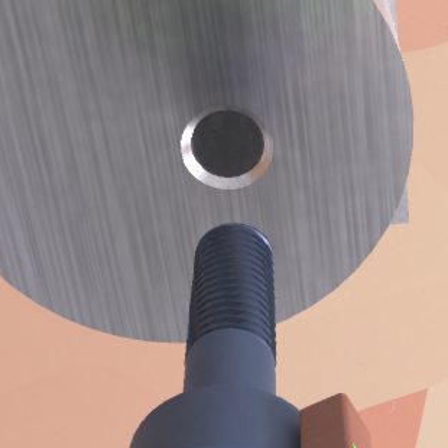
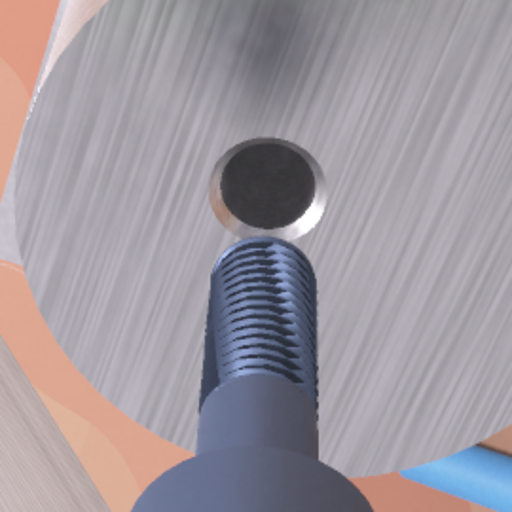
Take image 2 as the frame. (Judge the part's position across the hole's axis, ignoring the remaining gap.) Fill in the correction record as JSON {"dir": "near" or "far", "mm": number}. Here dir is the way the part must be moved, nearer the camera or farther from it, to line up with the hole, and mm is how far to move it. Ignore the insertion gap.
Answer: {"dir": "far", "mm": 3.8}
